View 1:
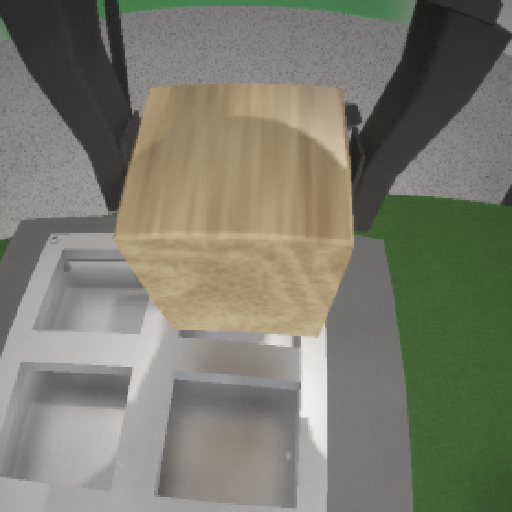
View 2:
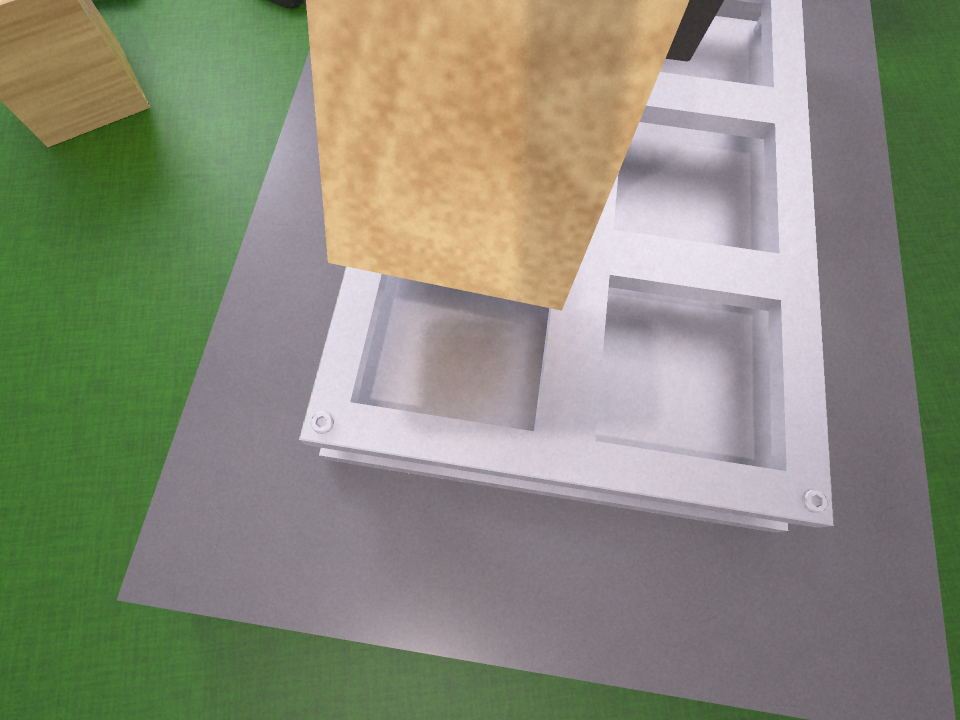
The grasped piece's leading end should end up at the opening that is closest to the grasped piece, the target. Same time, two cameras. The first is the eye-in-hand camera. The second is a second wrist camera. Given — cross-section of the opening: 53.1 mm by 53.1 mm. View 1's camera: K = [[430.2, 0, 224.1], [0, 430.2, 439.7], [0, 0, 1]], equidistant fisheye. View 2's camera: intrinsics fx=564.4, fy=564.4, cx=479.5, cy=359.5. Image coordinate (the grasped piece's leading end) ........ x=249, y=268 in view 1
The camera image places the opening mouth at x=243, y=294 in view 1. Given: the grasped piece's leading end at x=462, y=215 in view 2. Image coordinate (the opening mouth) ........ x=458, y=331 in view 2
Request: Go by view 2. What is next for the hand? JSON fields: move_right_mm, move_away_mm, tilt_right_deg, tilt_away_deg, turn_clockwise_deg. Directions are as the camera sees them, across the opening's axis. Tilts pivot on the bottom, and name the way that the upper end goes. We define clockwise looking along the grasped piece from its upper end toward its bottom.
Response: {"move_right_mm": -1.8, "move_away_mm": -16.1, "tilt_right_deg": -8, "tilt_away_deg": -16, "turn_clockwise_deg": 0}
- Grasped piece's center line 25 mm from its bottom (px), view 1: x=246, y=234
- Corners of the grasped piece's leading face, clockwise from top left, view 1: x=190, y=212, x=317, y=217, x=315, y=335, x=175, y=328
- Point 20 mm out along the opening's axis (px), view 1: x=246, y=265
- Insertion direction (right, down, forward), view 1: [-0.02, 0.35, 0.94]
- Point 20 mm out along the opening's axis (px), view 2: x=457, y=301
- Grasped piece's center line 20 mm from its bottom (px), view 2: x=474, y=143
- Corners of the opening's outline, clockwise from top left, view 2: x=389, y=241, x=556, y=266, x=536, y=431, x=350, y=402
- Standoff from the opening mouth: 35.5 mm
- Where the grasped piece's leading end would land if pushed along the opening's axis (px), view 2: x=463, y=282
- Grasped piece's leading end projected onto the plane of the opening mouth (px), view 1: x=243, y=322
